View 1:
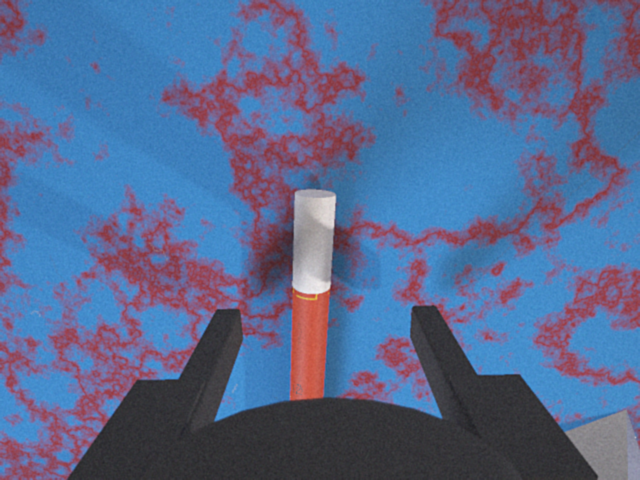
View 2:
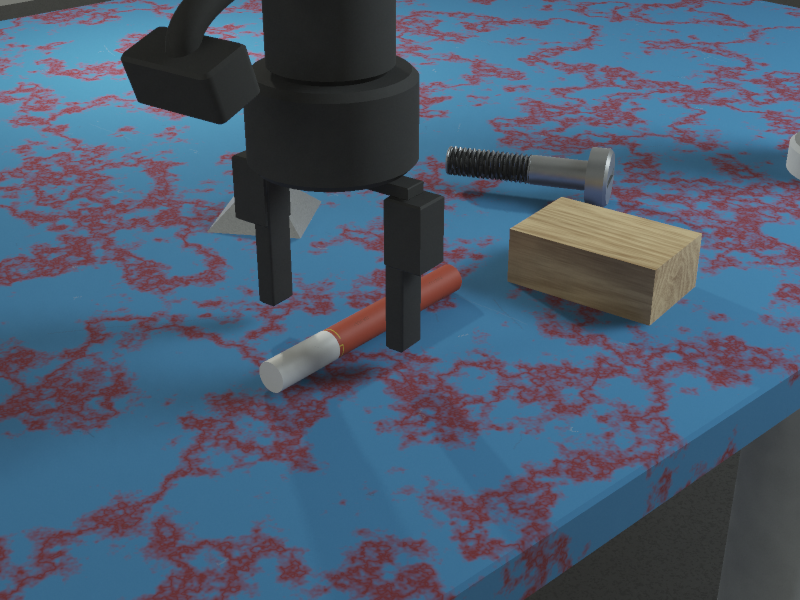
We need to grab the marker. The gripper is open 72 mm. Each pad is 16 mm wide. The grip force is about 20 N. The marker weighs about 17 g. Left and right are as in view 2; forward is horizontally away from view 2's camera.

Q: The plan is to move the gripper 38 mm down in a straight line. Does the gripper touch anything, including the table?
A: Yes
